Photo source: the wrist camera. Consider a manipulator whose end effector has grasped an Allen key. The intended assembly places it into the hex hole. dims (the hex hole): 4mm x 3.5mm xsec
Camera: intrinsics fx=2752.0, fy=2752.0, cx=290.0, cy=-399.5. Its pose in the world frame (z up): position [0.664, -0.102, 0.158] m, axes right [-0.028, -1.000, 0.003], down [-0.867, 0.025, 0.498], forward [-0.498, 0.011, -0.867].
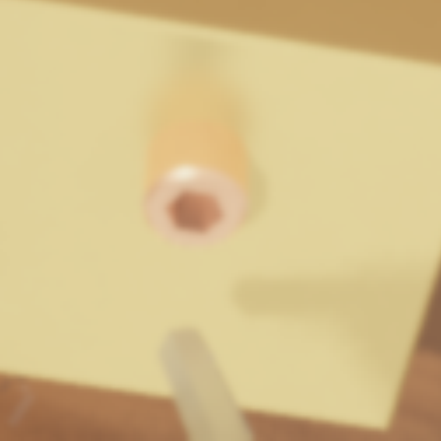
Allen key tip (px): (183, 350)
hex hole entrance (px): (194, 212)
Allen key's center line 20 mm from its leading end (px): (219, 431)
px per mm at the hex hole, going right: 15.5
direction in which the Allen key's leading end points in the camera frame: [-0.14, 0.04, 0.99]
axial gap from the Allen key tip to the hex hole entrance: 8.4 mm
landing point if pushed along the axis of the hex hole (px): (187, 255)

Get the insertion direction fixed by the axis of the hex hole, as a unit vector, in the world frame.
[0.00, 0.00, -1.00]

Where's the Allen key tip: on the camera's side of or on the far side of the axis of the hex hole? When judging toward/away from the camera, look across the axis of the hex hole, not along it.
far side

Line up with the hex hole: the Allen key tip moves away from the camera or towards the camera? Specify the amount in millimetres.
towards, 3.8 mm

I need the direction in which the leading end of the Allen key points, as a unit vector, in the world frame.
[-0.53, 0.15, -0.84]

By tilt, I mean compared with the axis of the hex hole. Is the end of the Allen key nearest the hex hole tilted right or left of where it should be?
left

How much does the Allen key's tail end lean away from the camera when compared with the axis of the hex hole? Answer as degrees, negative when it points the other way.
-33

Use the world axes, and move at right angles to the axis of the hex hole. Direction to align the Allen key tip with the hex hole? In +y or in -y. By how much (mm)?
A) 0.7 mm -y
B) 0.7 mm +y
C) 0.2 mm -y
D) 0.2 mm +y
A
